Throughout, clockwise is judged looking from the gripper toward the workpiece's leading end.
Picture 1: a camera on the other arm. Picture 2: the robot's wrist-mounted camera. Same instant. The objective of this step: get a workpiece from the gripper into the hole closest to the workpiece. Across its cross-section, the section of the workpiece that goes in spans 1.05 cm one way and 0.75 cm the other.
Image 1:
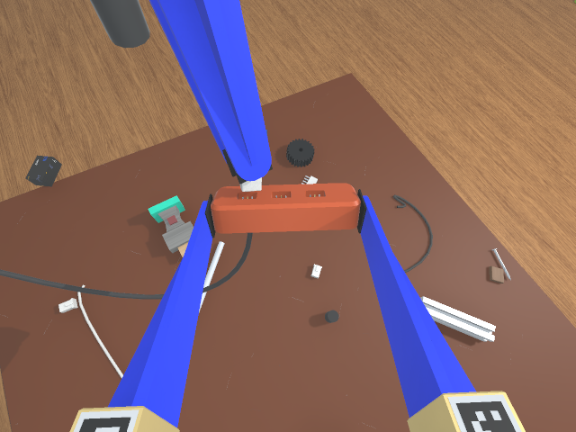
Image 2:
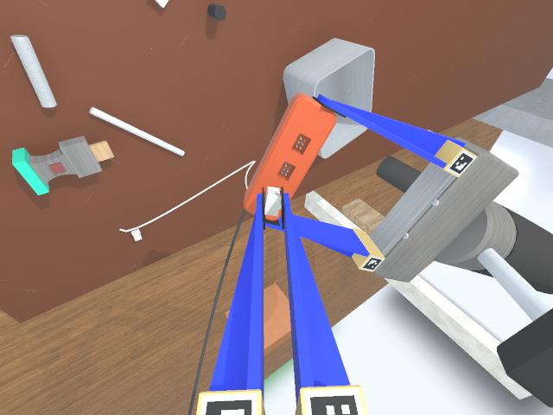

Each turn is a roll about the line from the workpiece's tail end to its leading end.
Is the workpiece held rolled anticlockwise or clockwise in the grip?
Clockwise

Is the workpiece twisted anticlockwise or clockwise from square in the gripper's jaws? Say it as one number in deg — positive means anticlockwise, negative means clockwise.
-11

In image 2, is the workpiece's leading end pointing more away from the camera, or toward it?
Away

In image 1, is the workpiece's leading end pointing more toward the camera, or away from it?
Away
